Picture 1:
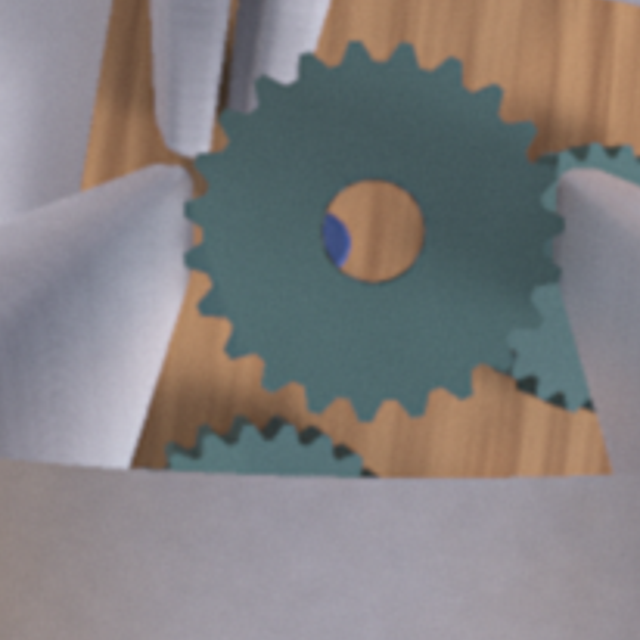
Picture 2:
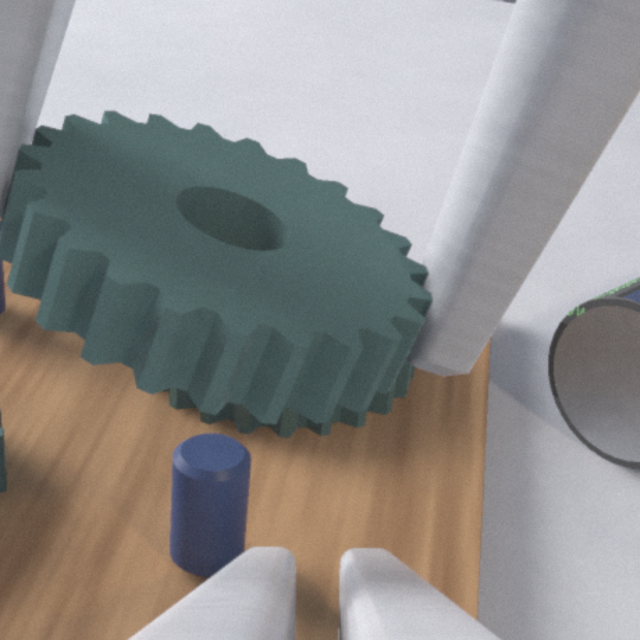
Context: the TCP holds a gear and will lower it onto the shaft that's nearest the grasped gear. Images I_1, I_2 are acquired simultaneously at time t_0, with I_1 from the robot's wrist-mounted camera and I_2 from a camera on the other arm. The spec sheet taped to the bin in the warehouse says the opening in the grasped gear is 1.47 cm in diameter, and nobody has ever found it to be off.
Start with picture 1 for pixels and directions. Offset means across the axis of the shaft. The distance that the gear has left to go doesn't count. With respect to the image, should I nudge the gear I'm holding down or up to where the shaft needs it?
down

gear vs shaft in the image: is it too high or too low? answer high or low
high

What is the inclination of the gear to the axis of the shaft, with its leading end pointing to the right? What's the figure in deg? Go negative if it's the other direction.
16

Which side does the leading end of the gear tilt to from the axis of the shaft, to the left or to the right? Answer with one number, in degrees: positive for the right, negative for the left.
16

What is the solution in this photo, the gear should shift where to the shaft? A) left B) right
A

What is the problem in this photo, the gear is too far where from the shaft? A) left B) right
B

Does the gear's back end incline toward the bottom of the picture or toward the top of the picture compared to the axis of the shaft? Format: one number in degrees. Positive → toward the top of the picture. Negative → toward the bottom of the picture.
0

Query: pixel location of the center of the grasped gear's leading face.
(373, 230)

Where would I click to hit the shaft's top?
(320, 243)

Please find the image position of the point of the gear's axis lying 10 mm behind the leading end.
(373, 231)

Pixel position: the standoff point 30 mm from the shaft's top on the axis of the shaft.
(366, 248)

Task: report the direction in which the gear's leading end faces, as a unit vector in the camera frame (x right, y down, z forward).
[0.02, 0.17, 0.99]

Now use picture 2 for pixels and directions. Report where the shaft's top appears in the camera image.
(212, 451)

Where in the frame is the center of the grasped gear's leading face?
(206, 290)

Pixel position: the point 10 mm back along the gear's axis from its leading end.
(231, 223)

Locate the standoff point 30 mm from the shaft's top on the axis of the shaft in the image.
(222, 262)

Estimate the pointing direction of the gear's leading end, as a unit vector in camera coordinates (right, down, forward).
[-0.34, 0.77, 0.53]

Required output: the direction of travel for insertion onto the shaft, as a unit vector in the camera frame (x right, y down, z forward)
[-0.08, 0.83, 0.55]

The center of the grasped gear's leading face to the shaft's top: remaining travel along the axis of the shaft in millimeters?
27.2 mm

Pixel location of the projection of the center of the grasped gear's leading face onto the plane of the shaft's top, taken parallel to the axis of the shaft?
(198, 460)

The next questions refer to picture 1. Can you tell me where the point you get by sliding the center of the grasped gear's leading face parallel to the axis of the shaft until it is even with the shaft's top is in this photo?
(330, 229)
